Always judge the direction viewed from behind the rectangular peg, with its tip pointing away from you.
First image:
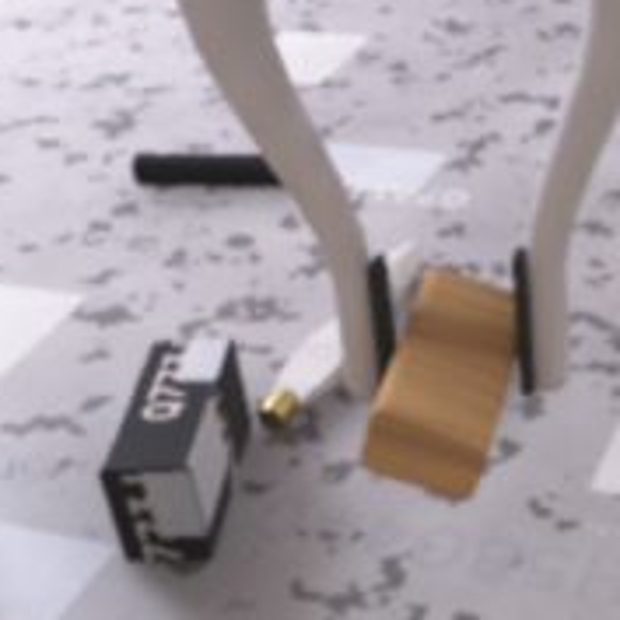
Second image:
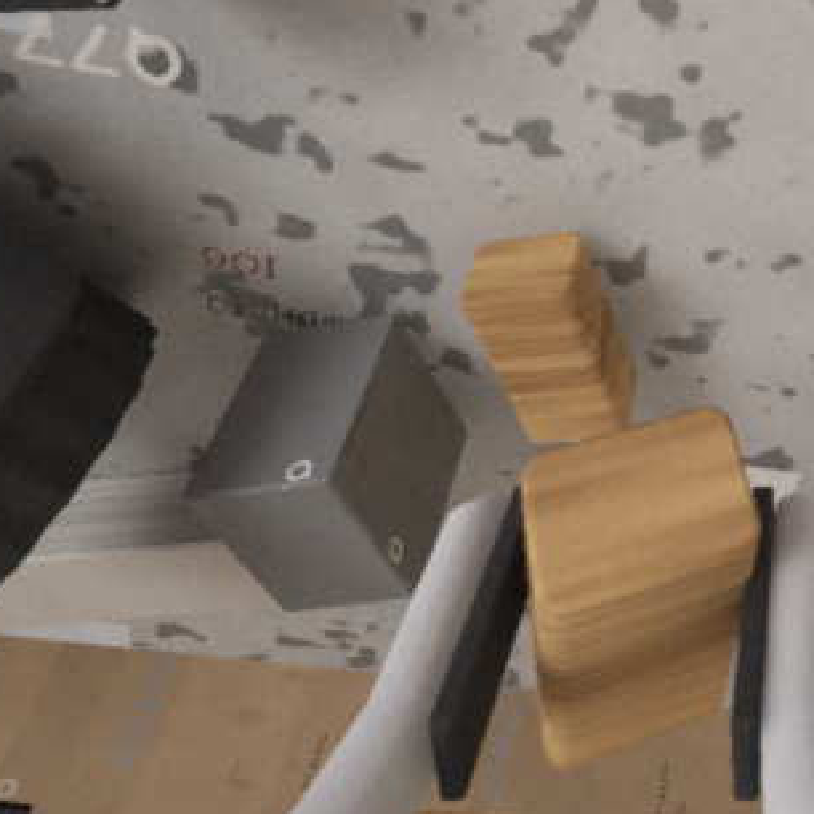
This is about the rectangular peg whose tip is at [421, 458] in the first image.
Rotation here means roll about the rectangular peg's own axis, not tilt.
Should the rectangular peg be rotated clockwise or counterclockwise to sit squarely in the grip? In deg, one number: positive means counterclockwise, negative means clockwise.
-20
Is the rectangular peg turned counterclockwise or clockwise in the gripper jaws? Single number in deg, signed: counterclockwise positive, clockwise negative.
20
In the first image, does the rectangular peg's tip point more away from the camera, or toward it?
Toward
